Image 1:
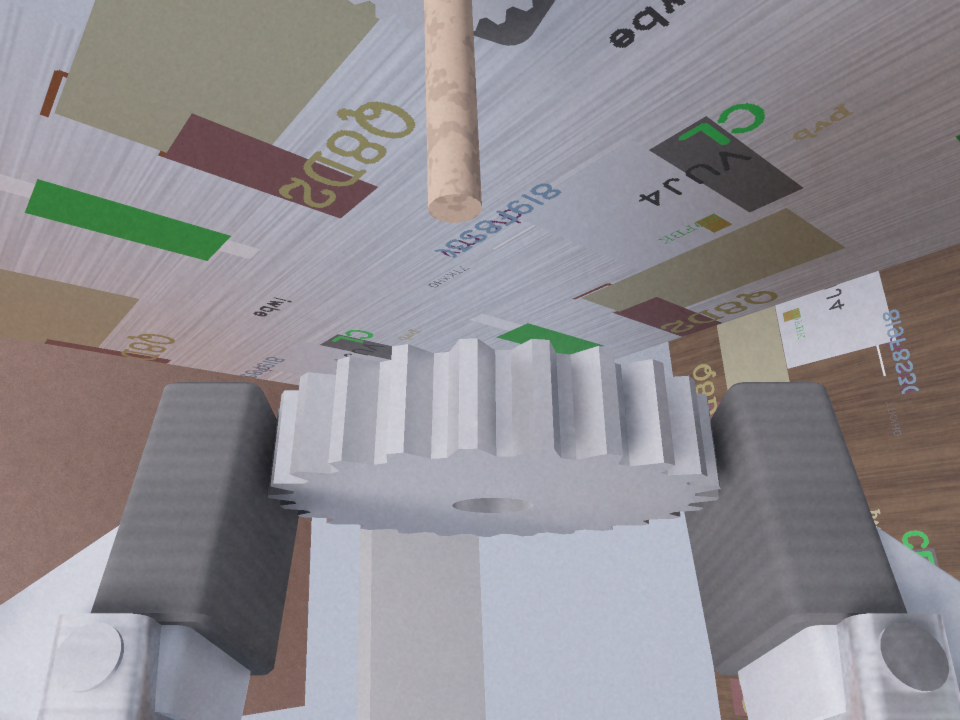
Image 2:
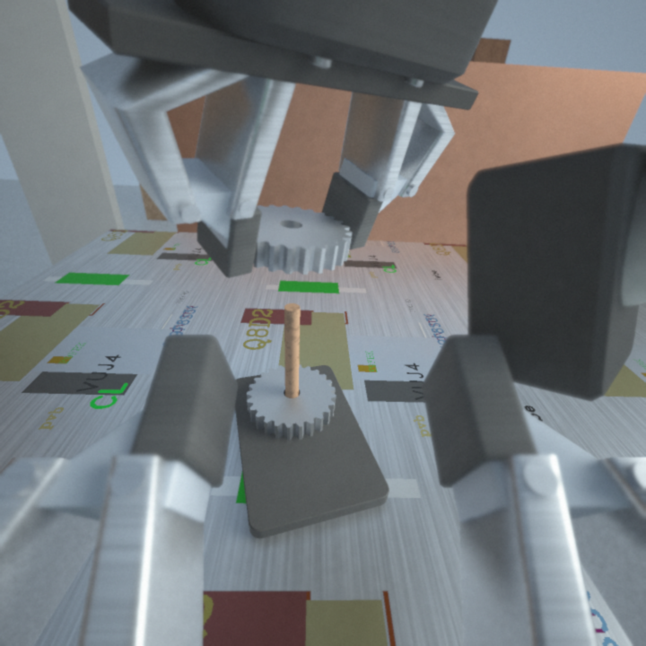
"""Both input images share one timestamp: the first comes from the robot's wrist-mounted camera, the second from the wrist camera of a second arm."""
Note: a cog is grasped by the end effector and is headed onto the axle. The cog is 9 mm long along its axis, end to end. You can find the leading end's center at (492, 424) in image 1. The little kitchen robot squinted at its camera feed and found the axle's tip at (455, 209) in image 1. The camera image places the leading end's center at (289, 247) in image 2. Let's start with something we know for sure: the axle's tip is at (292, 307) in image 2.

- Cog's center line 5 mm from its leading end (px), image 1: (492, 469)
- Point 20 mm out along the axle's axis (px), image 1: (460, 361)
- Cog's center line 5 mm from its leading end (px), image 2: (290, 234)
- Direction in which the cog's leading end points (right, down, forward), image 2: [-0.13, 0.82, 0.56]
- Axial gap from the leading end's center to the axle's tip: 28.1 mm
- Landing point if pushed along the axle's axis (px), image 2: (289, 311)
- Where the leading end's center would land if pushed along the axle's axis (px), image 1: (481, 198)
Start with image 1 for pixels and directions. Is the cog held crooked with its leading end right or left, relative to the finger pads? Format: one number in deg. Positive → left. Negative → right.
0.0
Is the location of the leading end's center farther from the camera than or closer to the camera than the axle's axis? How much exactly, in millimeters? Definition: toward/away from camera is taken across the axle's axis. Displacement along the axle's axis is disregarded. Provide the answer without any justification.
Closer, 2.2 mm
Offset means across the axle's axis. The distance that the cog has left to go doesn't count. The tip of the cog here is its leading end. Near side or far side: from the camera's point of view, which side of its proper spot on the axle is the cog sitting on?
Near side
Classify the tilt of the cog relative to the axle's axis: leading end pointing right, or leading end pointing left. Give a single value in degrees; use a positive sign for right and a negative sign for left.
2.3
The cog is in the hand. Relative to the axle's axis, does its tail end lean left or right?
Left
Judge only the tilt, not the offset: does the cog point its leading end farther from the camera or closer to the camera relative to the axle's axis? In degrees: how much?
Farther, 4.4°
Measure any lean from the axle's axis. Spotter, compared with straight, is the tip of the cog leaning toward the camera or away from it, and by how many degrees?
Away from the camera, 4.4°
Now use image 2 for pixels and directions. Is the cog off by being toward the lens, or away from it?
Toward the lens, 3.7 mm.
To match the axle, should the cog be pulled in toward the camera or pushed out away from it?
Pushed out
